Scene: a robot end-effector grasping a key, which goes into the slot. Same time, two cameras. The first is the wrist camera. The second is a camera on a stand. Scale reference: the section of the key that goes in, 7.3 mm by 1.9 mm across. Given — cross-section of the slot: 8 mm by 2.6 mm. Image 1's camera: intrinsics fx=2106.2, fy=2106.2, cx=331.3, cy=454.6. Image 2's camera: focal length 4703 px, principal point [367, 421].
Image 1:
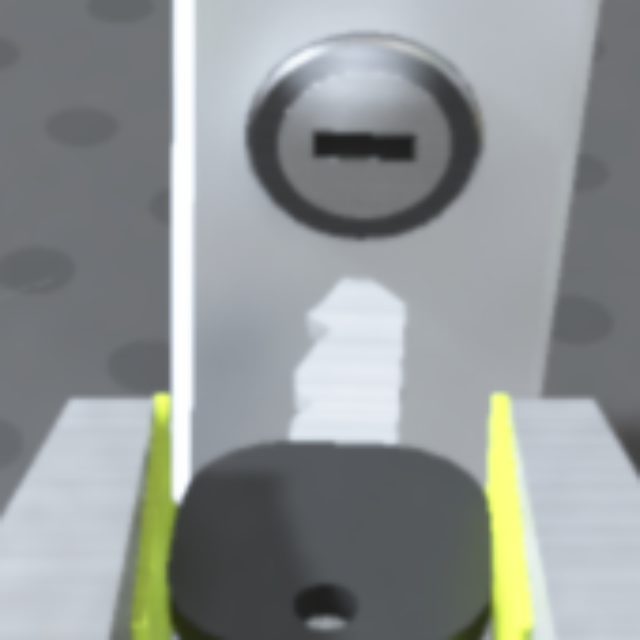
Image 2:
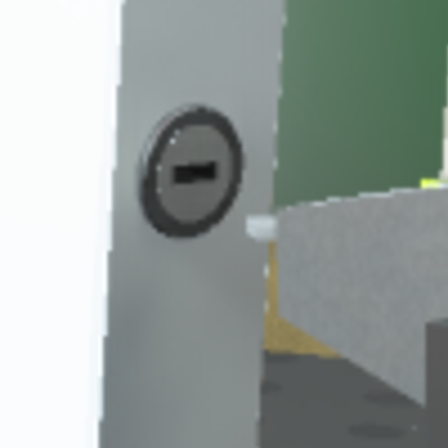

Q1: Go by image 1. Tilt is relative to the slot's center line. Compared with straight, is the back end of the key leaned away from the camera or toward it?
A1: Toward the camera
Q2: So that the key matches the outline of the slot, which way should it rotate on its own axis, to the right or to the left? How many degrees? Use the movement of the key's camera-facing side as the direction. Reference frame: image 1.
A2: right, 3°
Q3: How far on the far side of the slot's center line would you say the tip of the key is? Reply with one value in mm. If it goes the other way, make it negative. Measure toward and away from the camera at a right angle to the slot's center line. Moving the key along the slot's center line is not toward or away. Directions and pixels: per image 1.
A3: 4.5
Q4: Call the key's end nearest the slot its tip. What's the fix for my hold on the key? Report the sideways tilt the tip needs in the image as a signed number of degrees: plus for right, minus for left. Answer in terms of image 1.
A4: -3°
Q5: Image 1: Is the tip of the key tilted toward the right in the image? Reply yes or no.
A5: yes
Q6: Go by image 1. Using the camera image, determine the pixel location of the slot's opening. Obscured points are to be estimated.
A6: [364, 146]
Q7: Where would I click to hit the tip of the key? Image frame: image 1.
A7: [356, 290]
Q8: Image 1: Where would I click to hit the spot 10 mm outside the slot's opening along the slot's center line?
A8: [365, 220]
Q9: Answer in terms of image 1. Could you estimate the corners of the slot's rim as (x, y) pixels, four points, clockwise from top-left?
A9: [313, 129], [417, 134], [414, 162], [311, 157]
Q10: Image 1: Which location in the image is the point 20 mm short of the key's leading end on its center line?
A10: [341, 456]
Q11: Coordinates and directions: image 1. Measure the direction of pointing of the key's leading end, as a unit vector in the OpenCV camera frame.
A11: [0.06, -0.61, 0.79]
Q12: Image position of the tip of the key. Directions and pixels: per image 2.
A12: [252, 224]
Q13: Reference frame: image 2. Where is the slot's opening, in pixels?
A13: [194, 173]
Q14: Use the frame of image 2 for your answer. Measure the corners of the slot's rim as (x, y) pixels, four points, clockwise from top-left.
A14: [172, 166], [217, 161], [216, 180], [171, 185]
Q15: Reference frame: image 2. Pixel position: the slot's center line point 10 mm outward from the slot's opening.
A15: [243, 187]
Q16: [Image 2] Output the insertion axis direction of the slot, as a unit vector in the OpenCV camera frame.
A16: [-0.68, -0.22, 0.70]
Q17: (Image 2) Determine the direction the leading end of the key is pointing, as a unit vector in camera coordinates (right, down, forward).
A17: [-0.64, -0.18, 0.74]
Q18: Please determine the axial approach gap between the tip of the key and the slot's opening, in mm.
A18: 12.6 mm
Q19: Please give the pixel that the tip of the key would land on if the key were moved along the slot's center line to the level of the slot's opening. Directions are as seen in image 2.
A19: [190, 206]
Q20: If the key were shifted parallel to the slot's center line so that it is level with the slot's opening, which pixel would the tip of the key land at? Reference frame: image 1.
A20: [355, 194]
